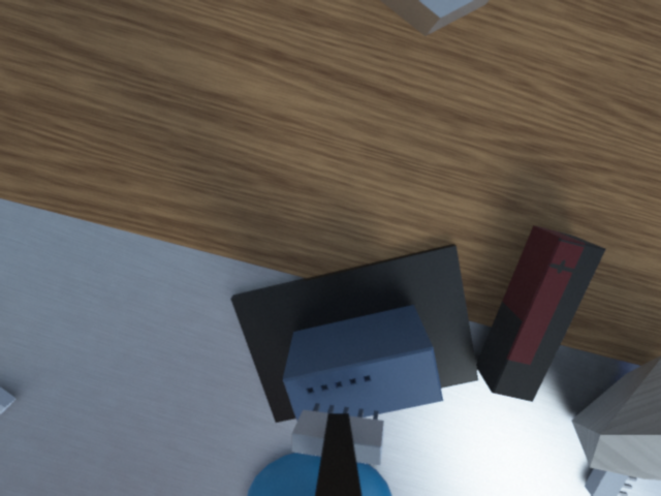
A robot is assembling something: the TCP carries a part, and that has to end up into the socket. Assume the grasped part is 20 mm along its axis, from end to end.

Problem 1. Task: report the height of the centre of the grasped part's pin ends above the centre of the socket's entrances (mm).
4 mm
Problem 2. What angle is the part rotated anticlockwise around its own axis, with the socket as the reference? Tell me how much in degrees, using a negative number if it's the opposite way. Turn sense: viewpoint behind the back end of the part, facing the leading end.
-14.0
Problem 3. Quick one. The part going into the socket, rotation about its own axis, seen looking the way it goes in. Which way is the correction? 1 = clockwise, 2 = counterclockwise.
2
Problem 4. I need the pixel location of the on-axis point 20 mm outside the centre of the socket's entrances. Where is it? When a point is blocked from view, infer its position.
(338, 429)
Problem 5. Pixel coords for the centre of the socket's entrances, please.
(338, 384)
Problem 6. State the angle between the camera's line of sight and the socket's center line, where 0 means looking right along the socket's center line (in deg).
37.7°
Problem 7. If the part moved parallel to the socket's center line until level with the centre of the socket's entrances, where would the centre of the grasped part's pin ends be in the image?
(346, 401)
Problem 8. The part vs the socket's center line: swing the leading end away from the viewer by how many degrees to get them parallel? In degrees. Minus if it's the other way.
-7.6
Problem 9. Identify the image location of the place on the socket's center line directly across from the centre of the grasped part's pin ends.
(338, 392)
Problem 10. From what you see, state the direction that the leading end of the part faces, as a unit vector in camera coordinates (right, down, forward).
[0.19, -0.15, 0.97]
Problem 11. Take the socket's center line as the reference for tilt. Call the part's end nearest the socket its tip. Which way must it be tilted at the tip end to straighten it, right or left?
left
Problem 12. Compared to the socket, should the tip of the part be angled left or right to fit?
Left.
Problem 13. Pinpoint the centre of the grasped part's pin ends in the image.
(346, 408)
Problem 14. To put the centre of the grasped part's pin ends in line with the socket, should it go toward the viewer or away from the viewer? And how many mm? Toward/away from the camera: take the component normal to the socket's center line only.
Toward, 7 mm
